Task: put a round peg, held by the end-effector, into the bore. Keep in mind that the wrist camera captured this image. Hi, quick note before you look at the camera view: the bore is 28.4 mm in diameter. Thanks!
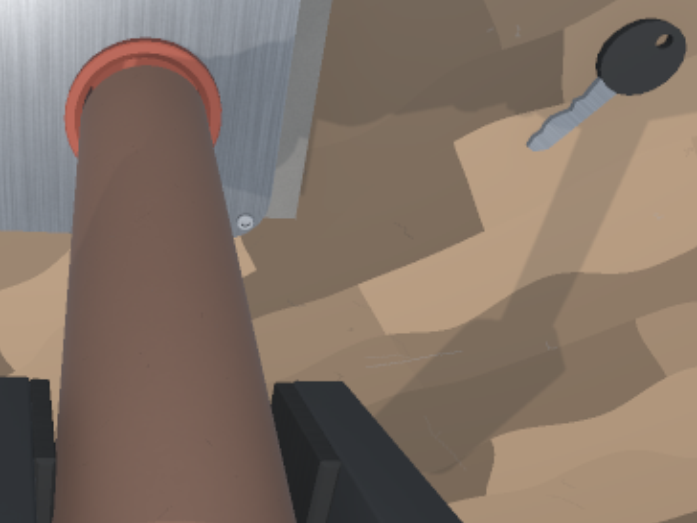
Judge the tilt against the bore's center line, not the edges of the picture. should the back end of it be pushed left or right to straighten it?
left

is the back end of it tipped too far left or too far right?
right

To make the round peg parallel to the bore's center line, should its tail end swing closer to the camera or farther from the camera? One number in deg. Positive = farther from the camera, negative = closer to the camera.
-4

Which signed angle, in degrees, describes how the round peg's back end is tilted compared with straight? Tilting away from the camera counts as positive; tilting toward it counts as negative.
+4°

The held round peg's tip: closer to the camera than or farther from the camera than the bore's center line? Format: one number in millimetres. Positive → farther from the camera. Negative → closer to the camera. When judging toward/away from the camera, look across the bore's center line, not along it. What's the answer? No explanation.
-1.6

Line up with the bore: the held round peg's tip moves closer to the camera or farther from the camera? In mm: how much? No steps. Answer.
farther, 1.6 mm

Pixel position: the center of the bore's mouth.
[141, 120]

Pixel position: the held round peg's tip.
[142, 126]

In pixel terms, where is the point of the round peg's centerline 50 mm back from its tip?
[151, 249]

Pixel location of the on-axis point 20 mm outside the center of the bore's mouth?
[139, 154]

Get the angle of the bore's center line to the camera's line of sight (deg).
21 degrees

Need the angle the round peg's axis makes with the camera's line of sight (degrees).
25 degrees

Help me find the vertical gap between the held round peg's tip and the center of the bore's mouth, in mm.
7.7 mm

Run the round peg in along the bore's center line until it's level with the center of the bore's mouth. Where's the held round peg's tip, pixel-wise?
[143, 114]

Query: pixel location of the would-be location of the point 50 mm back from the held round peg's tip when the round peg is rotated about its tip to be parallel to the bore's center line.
[135, 232]
